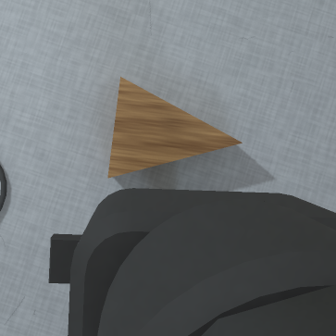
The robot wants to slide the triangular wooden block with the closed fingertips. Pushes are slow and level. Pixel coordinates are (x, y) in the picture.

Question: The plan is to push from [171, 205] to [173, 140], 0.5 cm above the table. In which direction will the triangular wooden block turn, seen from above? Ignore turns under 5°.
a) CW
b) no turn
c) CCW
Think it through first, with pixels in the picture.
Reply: In the picture, it goes mostly up.
The center of mass is at [155, 132].
The push's line passes right of the center of mass.
Pushing up, right of the center of mass, turns it counterclockwise.
Answer: c
